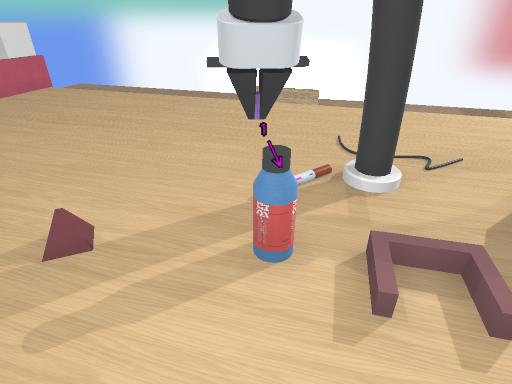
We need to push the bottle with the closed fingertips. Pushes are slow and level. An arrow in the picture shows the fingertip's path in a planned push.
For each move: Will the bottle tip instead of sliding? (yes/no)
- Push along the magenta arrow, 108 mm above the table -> yes
